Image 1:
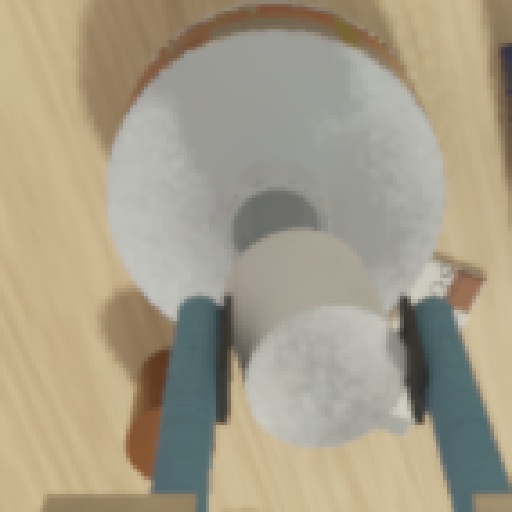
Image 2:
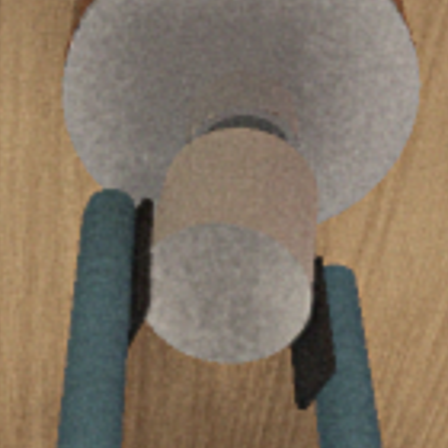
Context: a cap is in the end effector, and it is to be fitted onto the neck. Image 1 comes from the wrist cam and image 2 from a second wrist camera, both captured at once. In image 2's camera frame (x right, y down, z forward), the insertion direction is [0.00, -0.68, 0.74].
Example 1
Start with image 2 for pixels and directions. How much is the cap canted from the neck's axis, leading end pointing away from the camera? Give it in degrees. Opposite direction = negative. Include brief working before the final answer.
If it were straight, the cap would be seen about 38° from end-on
It's seen about 32° from end-on
Its back end leans 38 - 32 = 6° toward the camera, so its leading end points away from the camera
So: +6
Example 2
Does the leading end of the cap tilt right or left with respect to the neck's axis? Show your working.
Leading end at (241, 195)
20 mm back along its center line: (228, 268)
If it were straight, that would be at (245, 280)
The difference has a component of 16.4 px left
At about 6.9 px/mm, that's 16.4 / 6.9 = 2.4 mm
Its back end leans asin(2.4 / 20) = 7° that way, so its leading end points right
So: Right
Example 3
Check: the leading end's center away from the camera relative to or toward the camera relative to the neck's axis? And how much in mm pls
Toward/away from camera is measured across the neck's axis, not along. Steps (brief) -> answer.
Image 2: leading end at (241, 195), neck at (243, 154)
Image 1: leading end at (295, 294), neck at (276, 231)
Let g be the gap along the axis, d the offset away from image 2's camera, and s the offset to the right in image 2
s ≈ -0.7 mm
In image 2 it looks 6.5 mm out along the axis: 0.59 g + 0.81 d = 6.5
In image 1 it looks 10.7 mm out along the axis: 0.38 g - 0.83 d + 0.4 s = 10.7
Solving: g = 17.9 mm, d = -5.0 mm
So: Toward, 5.0 mm
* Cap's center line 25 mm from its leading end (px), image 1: (325, 373)
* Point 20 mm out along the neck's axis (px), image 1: (278, 277)
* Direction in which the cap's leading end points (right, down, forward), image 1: [-0.17, -0.43, 0.88]
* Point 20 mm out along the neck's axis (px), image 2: (247, 228)
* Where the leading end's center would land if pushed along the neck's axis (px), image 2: (237, 130)
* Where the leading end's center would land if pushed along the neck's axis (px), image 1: (293, 252)
